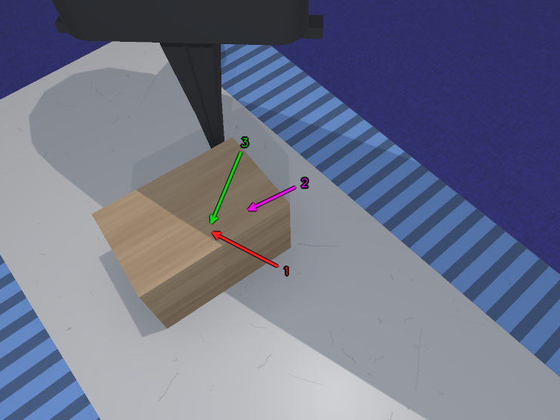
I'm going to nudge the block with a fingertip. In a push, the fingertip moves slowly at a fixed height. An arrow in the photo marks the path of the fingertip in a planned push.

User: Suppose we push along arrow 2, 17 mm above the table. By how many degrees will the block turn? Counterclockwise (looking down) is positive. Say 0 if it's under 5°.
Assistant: 0
